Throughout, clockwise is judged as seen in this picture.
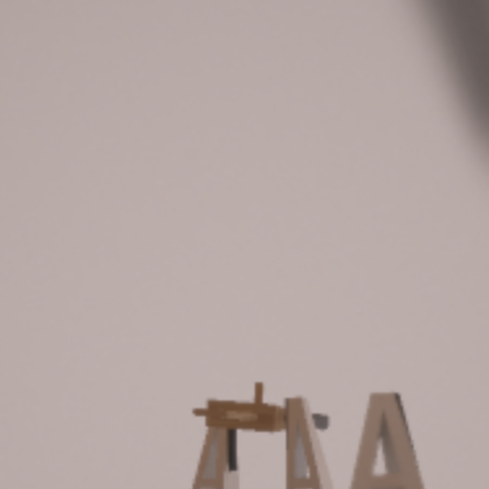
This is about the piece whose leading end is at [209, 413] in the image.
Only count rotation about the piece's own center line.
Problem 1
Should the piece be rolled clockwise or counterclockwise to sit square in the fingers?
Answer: counterclockwise
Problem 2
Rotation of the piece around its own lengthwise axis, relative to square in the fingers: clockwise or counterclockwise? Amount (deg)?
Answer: clockwise, 6°
